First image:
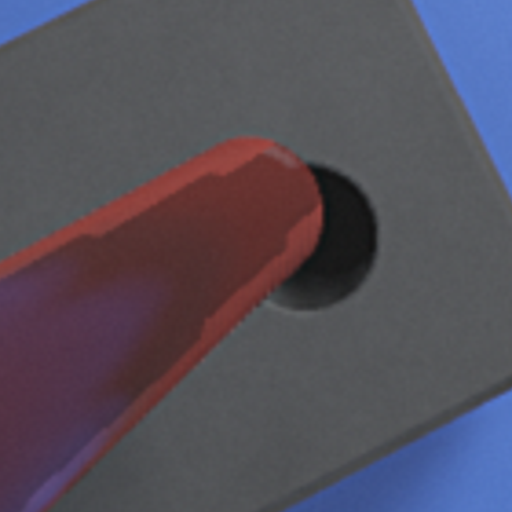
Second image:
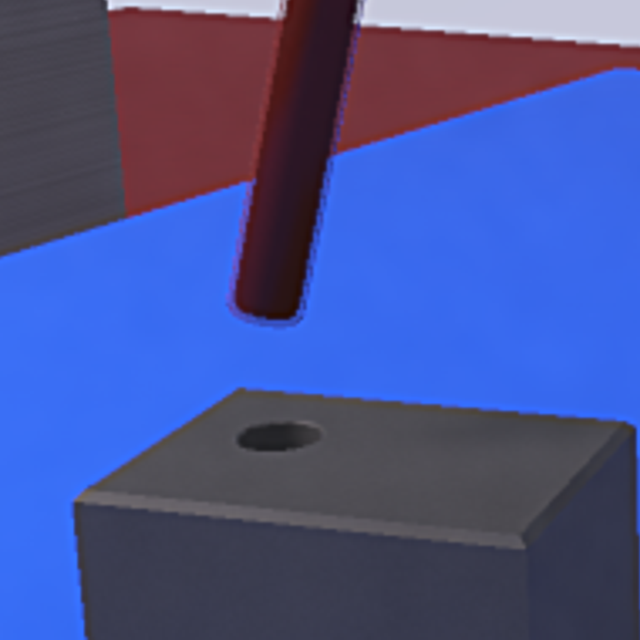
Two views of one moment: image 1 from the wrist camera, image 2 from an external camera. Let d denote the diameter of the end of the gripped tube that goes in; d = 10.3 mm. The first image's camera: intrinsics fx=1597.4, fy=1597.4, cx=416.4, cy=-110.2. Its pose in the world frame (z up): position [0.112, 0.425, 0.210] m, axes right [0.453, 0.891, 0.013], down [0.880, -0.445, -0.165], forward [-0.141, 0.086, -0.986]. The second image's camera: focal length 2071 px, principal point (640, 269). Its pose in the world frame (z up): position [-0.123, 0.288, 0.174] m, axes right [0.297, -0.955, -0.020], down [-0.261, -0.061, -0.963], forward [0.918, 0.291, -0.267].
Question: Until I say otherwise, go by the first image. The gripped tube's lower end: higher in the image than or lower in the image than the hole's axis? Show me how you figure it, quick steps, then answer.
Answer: Tip at (253, 208), hole at (305, 237)
Gap along the axis ≈ 18.3 mm
Pushed straight in, it lands at (273, 200)
Its miss has a component of 37.1 px toward the top of the picture
Scale that way ≈ 12.6 px/mm
Offset = 37.1 / 12.6 = 2.9 mm
Answer: Higher
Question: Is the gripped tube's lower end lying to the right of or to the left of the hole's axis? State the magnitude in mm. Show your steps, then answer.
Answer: Tip at (253, 208), hole at (305, 237)
Gap along the axis ≈ 18.3 mm
Pushed straight in, it lands at (273, 200)
Its miss has a component of 32.4 px to the left
Scale that way ≈ 12.36 px/mm
Offset = 32.4 / 12.36 = 2.6 mm
Answer: Left, 2.6 mm
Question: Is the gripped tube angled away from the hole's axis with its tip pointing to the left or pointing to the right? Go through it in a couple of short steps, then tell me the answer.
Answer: Tip at (253, 208)
30 mm back along its center line: (97, 322)
If it were straight, that would be at (202, 226)
The difference has a component of 105.1 px to the left
At about 19.55 px/mm, that's 105.1 / 19.55 = 5.4 mm
Its tail end leans asin(5.4 / 30) = 10° that way, so its tip points to the right
Answer: Right
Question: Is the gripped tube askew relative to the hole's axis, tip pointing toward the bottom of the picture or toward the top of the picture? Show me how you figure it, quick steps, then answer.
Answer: Tip at (253, 208)
30 mm back along its center line: (97, 322)
If it were straight, that would be at (202, 226)
The difference has a component of 97.6 px toward the bottom of the picture
At about 20.02 px/mm, that's 97.6 / 20.02 = 4.9 mm
Its tail end leans asin(4.9 / 30) = 9° that way, so its tip points toward the top of the picture
Answer: Up
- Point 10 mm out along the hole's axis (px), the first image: (298, 244)
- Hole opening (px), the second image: (280, 435)
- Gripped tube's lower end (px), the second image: (264, 314)
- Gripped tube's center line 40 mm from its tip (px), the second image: (319, 19)
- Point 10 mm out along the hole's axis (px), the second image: (275, 365)
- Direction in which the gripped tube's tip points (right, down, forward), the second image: [-0.22, 0.94, 0.27]
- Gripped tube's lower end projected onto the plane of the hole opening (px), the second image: (273, 445)
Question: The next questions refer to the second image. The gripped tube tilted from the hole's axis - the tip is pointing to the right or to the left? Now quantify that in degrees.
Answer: Left, 14°
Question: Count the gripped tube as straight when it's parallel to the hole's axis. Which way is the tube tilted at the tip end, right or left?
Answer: Left
